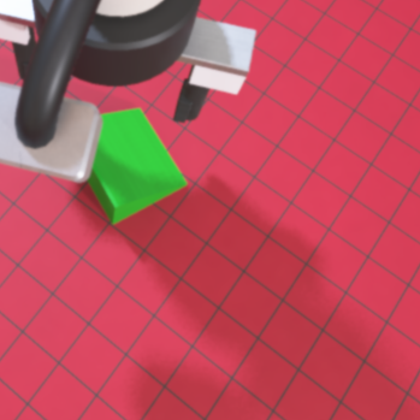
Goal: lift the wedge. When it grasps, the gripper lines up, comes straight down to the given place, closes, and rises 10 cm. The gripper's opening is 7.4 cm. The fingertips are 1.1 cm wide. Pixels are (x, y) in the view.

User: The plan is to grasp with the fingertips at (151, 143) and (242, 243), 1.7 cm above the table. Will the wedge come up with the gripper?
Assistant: No
